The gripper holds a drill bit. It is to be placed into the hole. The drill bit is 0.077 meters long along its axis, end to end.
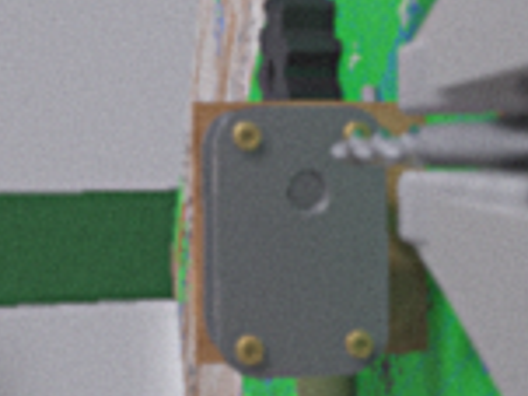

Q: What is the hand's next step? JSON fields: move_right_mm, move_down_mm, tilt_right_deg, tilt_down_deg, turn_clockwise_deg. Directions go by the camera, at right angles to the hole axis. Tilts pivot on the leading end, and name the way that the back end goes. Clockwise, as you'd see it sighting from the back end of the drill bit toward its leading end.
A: {"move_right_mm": -2.1, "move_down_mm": 7.9, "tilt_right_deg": 0, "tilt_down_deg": 1, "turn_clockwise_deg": 0}
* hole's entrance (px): (309,192)
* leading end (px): (348,148)
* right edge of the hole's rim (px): (327,192)
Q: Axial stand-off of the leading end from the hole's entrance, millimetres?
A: Unclear from nearly end-on: roughly 4 to 23 mm. A look from the side would settle it.
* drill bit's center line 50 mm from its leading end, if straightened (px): (460,148)
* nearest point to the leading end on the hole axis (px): (335,197)
